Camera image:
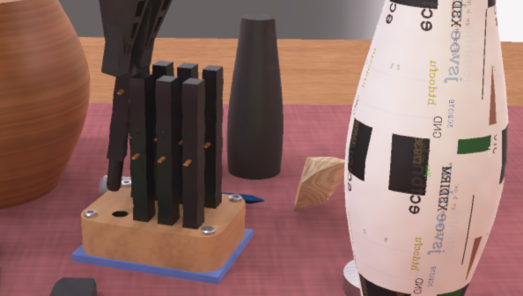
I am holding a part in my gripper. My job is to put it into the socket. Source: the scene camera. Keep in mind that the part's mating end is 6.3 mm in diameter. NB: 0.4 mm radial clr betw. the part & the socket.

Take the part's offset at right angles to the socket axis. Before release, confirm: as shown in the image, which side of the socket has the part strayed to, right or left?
Left
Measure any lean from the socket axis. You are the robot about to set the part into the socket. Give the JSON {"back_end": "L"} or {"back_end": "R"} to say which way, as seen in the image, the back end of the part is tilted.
{"back_end": "R"}
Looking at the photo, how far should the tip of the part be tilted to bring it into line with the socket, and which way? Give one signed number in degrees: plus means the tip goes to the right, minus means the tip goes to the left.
8°
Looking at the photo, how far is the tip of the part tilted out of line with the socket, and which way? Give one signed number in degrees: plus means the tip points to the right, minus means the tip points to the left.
-8°
